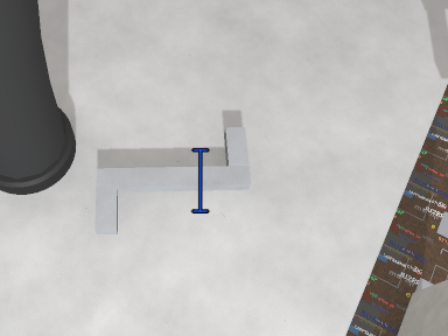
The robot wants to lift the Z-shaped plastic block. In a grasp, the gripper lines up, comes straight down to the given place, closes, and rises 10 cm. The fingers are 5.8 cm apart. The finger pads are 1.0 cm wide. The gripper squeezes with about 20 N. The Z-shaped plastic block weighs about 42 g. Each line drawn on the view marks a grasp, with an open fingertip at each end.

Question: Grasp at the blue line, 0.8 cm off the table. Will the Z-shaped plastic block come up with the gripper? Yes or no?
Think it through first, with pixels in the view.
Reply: Open fingertips: (200, 211) and (200, 150)
Way in: clear.
The fingers overlap it by 0.4 cm from their tips.
Width at the pads: 1.7 cm
Once gripped, the pads press on it head-on.
Weight: about 42 g
Center of mass: (173, 179), 2.4 cm horizontally from the middle of where it's gripped
The pads can hold that.
Answer: Yes
